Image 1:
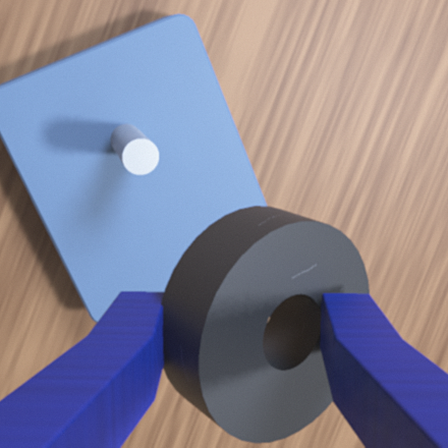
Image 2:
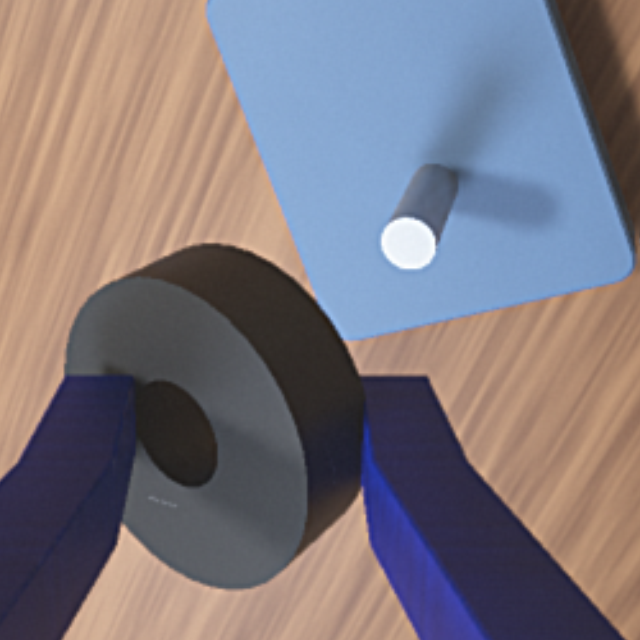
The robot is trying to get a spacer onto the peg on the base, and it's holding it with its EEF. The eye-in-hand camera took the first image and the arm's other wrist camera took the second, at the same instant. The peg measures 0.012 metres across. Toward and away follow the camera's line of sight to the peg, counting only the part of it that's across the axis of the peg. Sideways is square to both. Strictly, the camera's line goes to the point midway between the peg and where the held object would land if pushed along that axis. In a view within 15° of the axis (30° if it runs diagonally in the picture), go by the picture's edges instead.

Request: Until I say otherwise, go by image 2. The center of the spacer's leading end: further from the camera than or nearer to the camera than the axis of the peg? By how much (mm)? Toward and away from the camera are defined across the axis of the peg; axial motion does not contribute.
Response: nearer, 10.9 mm

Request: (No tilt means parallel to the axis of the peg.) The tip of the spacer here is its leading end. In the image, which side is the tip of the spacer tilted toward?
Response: Right

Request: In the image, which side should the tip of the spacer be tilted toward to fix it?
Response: Left
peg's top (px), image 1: x=140, y=156
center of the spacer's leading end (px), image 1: x=246, y=307
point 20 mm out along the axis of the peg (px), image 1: x=150, y=168
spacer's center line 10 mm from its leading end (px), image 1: x=278, y=324
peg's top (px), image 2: x=408, y=243
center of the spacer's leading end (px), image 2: x=243, y=388
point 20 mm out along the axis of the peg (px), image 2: x=391, y=281
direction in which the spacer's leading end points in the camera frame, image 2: [0.62, -0.20, 0.76]
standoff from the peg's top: 91.5 mm
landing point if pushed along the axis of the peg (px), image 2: x=375, y=174
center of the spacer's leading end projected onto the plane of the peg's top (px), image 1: x=164, y=200
